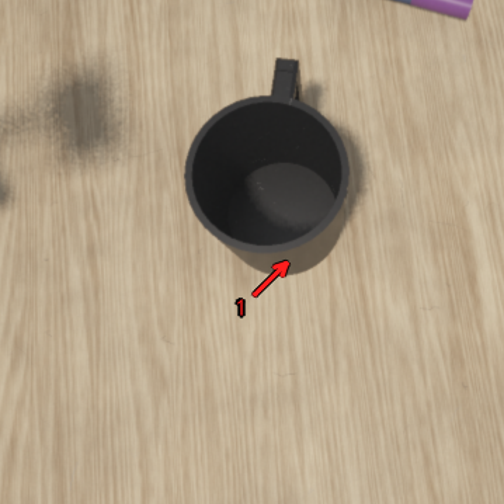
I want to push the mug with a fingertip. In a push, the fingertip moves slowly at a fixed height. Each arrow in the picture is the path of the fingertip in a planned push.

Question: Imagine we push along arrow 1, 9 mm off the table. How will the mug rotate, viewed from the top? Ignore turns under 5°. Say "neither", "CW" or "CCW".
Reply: CCW
